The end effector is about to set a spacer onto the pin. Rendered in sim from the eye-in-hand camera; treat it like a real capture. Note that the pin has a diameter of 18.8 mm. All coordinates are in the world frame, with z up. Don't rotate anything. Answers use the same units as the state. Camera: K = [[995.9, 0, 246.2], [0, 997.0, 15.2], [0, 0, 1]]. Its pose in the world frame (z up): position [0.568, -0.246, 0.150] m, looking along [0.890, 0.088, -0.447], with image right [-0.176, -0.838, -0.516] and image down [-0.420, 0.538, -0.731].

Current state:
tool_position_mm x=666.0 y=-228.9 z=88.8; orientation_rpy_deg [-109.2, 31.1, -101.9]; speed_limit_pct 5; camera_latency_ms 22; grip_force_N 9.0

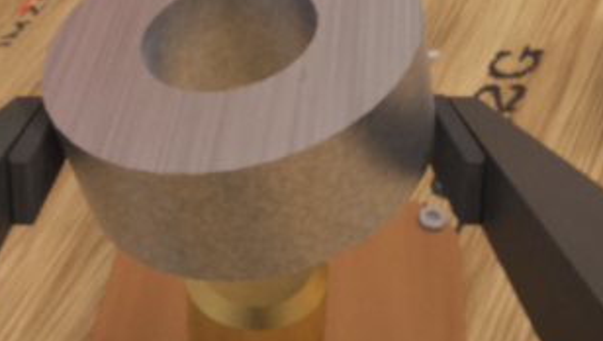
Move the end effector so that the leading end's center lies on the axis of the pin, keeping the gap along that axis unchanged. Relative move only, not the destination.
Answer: x=0.1 y=-0.1 z=-0.1

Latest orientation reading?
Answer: [-109.2, 31.1, -101.9]
